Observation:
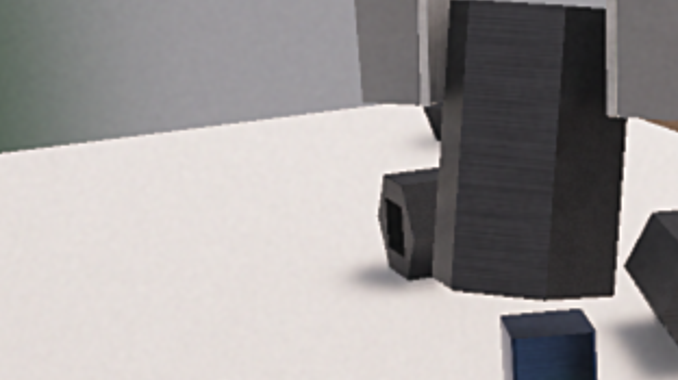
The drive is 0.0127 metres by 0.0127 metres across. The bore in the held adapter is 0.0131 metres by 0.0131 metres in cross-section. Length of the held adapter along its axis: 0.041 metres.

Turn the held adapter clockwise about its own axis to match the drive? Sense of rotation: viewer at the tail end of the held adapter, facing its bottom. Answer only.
No
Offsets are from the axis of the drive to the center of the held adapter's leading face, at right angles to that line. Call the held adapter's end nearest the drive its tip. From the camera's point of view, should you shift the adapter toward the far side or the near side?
The far side
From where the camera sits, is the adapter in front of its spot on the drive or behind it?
in front
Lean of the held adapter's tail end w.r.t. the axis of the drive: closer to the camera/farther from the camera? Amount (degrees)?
9 degrees farther
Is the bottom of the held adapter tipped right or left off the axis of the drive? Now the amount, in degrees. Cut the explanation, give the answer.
7 degrees left
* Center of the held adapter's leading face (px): (522, 287)
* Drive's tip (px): (547, 323)
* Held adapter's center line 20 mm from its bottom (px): (531, 151)
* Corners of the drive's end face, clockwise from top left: (498, 315), (581, 307), (597, 331), (511, 339)
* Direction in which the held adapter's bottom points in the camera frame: [-0.07, 0.99, 0.10]
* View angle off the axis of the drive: 73 degrees
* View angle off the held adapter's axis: 83 degrees
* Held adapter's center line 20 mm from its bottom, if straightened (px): (515, 154)
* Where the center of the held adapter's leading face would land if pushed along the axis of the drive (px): (524, 328)
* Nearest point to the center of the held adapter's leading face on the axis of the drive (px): (545, 282)
